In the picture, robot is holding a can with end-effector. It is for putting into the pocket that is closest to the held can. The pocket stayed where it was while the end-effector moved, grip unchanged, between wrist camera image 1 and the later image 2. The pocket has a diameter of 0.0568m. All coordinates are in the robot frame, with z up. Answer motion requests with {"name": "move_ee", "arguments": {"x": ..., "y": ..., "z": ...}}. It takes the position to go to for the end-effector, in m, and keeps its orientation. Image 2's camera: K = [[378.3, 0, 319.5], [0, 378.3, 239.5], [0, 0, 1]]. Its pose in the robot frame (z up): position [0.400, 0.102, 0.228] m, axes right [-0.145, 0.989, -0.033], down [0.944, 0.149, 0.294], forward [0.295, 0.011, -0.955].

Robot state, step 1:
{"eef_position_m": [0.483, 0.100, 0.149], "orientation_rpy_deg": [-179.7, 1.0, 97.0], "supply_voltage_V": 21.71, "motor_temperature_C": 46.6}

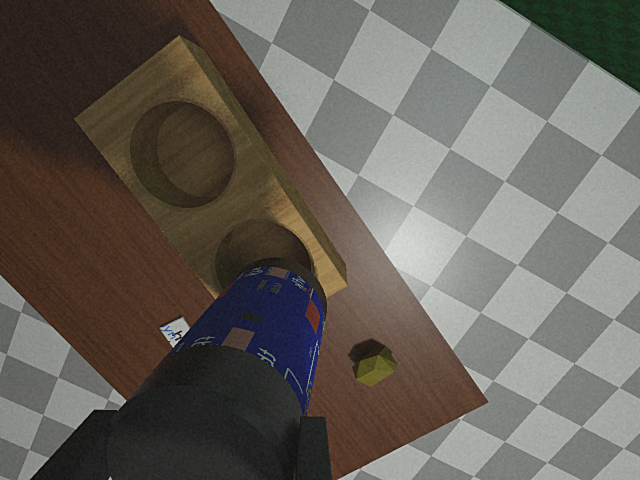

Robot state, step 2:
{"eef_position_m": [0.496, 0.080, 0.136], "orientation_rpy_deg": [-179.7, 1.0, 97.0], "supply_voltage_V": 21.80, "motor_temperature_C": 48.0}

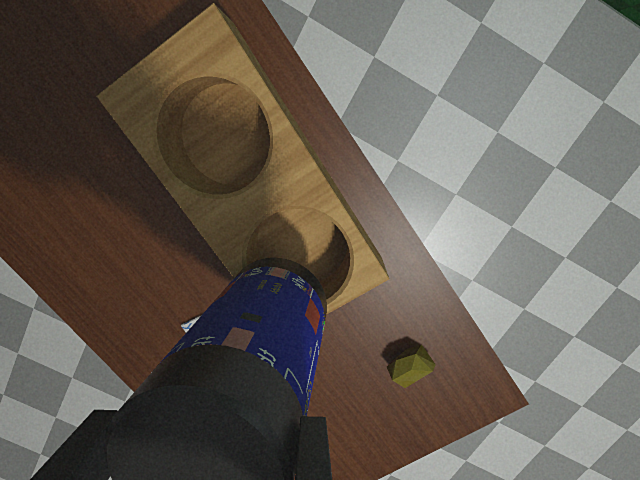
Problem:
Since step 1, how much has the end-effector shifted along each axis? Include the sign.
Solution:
[0.013, -0.020, -0.013]
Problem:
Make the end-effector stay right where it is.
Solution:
{"name": "move_ee", "arguments": {"x": 0.496, "y": 0.080, "z": 0.136}}
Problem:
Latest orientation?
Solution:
[-179.7, 1.0, 97.0]
